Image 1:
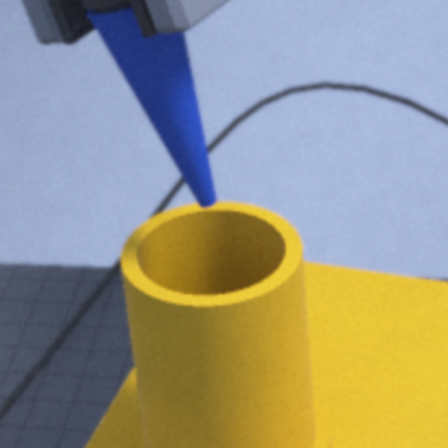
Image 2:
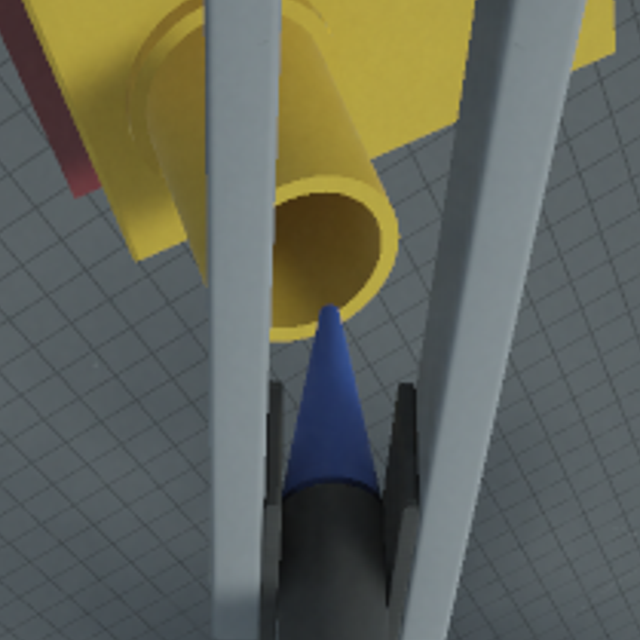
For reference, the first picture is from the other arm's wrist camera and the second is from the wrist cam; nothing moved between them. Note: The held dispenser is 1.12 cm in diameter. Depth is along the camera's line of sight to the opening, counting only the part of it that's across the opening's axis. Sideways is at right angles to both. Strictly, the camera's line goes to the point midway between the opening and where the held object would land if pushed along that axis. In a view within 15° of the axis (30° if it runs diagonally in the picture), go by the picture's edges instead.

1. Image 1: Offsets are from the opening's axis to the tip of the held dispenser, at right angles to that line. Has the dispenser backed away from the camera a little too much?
No
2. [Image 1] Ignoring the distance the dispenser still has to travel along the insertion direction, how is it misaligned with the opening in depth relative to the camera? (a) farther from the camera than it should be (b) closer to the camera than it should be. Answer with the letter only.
b
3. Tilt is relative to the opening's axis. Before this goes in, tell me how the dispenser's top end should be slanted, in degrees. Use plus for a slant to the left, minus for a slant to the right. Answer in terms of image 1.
-14°
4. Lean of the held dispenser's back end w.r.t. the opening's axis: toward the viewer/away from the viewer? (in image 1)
away
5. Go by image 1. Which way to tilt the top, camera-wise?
Toward the camera.
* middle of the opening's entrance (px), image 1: [210, 250]
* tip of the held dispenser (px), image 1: [208, 203]
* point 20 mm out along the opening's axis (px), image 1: [197, 113]
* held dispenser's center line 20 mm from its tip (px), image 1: [153, 58]
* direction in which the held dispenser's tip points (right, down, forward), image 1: [0.35, 0.91, 0.23]
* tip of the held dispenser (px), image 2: [329, 312]
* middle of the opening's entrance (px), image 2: [303, 263]
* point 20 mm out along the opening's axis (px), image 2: [355, 387]
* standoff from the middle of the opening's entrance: 7.6 mm
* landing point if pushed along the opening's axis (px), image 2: [310, 266]
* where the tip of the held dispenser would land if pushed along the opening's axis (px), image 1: [213, 255]
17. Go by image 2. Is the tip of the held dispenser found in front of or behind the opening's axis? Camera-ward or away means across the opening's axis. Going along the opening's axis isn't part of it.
behind
